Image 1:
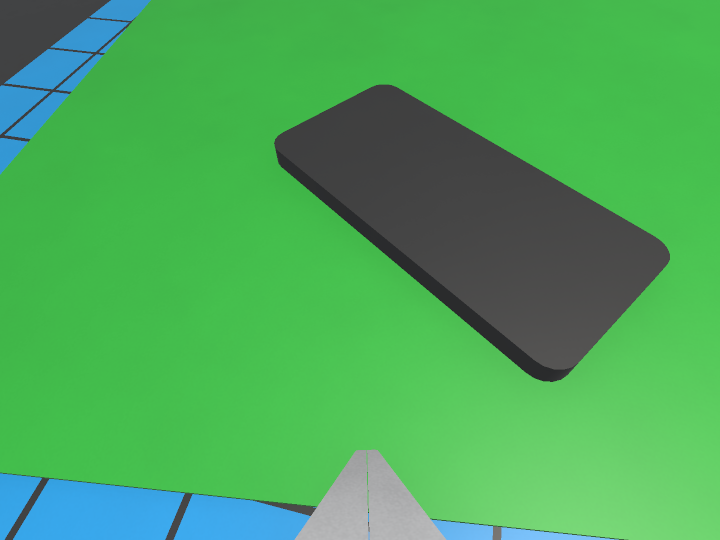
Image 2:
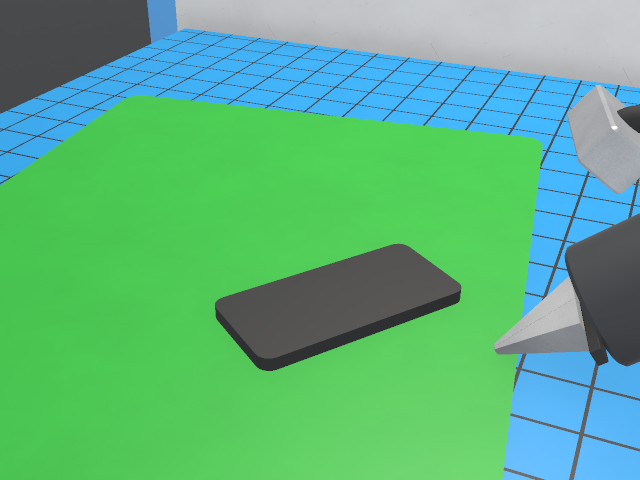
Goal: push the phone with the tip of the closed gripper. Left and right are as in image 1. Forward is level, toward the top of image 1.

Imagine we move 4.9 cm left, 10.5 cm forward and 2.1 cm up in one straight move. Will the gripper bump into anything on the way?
No
